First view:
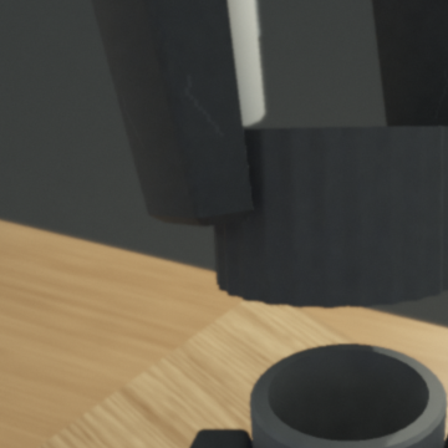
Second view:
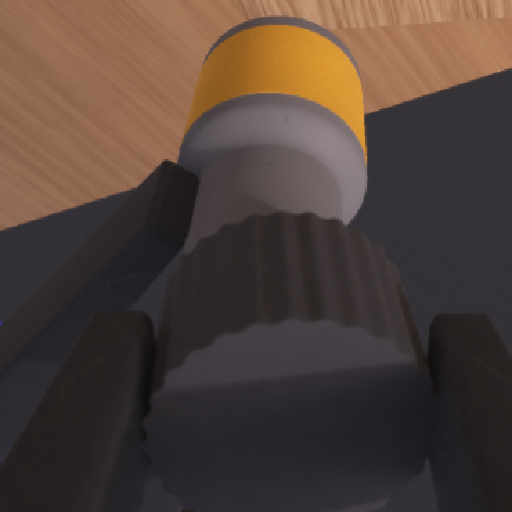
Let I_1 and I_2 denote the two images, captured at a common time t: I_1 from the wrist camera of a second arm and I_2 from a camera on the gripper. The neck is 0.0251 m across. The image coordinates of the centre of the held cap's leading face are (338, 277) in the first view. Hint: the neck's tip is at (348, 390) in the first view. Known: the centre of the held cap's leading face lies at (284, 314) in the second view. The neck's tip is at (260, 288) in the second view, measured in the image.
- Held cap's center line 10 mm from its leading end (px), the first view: (337, 203)
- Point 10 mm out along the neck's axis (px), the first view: (348, 320)
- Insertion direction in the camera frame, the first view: [0.00, 0.93, 0.36]
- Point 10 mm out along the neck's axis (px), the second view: (255, 343)
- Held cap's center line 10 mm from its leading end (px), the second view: (288, 370)
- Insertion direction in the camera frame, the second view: [0.03, -0.59, 0.81]
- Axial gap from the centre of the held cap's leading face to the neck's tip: 12 mm
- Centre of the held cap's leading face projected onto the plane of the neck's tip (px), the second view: (288, 250)
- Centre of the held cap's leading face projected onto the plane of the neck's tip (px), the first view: (339, 353)
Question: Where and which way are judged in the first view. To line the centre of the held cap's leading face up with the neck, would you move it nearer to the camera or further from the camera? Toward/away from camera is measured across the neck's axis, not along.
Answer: Nearer
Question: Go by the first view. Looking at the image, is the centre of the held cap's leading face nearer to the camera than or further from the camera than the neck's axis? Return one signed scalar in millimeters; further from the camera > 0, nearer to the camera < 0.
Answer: 9
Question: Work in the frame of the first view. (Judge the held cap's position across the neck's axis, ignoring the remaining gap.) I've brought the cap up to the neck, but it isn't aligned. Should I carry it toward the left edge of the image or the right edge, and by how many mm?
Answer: The right edge, 1 mm
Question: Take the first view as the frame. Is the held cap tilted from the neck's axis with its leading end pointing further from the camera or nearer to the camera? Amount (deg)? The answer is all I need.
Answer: 12° nearer
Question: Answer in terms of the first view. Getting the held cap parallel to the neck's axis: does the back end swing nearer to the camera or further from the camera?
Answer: Nearer
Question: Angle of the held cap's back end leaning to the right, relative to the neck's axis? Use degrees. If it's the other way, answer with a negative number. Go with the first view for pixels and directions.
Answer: -1
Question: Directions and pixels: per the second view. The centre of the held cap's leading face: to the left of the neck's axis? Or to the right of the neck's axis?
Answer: Right
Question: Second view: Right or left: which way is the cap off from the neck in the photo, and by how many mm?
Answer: Right, 4 mm
